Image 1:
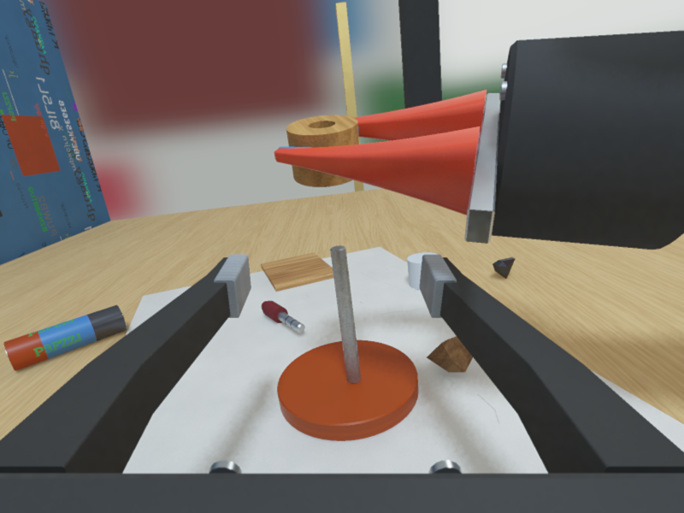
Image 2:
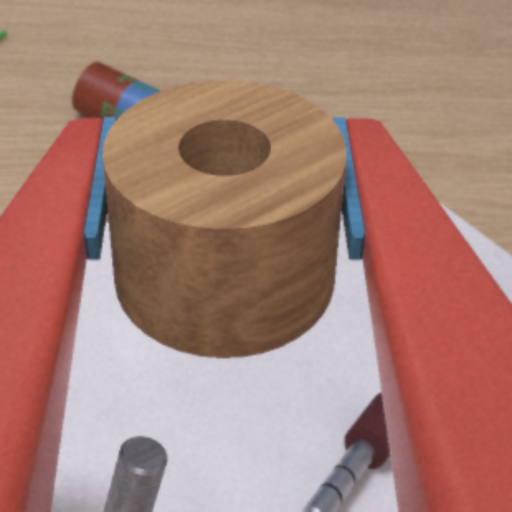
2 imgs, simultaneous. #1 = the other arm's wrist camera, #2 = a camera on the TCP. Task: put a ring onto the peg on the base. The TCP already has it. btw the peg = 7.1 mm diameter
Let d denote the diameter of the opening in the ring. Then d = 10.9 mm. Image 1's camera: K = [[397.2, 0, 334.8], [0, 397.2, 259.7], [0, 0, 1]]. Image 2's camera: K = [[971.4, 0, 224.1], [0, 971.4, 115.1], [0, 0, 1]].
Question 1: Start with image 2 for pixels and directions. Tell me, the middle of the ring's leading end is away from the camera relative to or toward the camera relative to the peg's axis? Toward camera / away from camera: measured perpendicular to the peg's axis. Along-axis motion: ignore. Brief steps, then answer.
Image 2: leading end at [224, 273], peg at [144, 452]
Image 1: leading end at [327, 174], peg at [337, 247]
Let g be the gap along the axis, d the offset away from image 2's camera, and s the offset to the right in image 2
s ≈ 3.7 mm
In image 2 it looks 23.9 mm out along the axis: 0.68 g + 0.73 d - 0.01 s = 23.9
In image 1 it looks 31.8 mm out along the axis: 0.96 g + 0.15 d + 0.23 s = 31.8
Solving: g = 31.7 mm, d = 3.2 mm
So: Away
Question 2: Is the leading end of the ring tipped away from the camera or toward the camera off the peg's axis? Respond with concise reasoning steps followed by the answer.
If it were straight, the ring would be seen about 54° from end-on
It's seen about 45° from end-on
Its upper end leans 54 - 45 = 9° toward the camera, so its leading end points away from the camera
So: Away
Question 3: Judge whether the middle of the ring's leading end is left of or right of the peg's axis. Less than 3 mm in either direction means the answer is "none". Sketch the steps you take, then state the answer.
Leading end at [224, 273], peg at [144, 452]
Gap along the axis ≈ 31.7 mm
Pushed straight on, it lands at [173, 443]
Its miss has a component of 25.4 px right
Scale that way ≈ 6.93 px/mm
Offset = 25.4 / 6.93 = 3.7 mm
So: Right
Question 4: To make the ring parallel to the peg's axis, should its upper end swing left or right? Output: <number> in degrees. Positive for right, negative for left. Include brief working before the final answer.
Leading end at [224, 273]
20 mm back along its center line: [224, 152]
If it were straight, that would be at [263, 145]
The difference has a component of 35.1 px left
At about 8.34 px/mm, that's 35.1 / 8.34 = 4.2 mm
Its upper end leans asin(4.2 / 20) = 12° that way, so its leading end points right
So: 12
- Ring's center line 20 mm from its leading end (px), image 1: [322, 126]
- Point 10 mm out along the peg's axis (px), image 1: [335, 225]
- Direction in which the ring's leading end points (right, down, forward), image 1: [0.09, 0.83, 0.55]
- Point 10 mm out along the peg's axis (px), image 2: [158, 402]
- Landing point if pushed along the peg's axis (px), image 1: [335, 244]
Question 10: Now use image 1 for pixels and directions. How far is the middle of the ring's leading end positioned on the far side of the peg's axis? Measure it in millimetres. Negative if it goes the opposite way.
4.9
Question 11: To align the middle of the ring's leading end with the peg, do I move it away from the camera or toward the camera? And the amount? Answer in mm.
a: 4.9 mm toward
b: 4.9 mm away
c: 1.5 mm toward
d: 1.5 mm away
a
